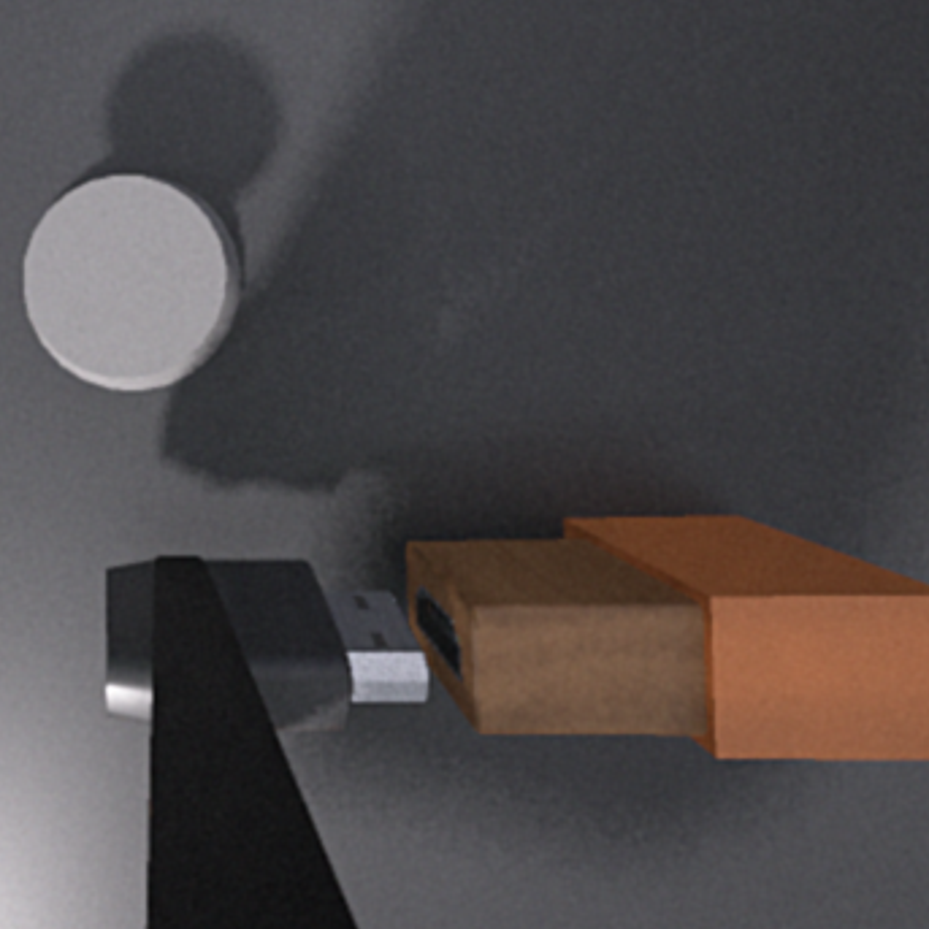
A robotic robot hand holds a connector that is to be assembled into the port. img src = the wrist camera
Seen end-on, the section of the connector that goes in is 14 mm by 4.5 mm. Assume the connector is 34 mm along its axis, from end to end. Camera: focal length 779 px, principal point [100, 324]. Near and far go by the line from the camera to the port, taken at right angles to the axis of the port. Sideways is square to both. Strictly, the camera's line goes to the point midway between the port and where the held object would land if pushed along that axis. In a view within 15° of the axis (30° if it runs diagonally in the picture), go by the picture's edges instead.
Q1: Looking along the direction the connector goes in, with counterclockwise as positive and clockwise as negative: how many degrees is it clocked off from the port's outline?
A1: -18°
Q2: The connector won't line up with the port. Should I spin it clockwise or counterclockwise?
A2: Spin it 18° counterclockwise.
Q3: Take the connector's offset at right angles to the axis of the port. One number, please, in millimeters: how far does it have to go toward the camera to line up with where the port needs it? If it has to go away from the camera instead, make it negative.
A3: -3 mm
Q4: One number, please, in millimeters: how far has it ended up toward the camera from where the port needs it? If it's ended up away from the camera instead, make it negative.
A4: +3 mm
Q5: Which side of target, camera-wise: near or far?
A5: Near.
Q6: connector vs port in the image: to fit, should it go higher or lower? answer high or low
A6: high
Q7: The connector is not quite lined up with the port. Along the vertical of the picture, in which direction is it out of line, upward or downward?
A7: Downward
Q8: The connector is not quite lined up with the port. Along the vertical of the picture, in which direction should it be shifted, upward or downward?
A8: Upward
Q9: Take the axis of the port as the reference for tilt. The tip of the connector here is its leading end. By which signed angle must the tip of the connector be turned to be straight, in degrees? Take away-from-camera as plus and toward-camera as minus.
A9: -6°
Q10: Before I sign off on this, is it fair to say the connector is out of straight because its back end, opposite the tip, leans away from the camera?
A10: No
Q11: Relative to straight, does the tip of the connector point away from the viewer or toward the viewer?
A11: away
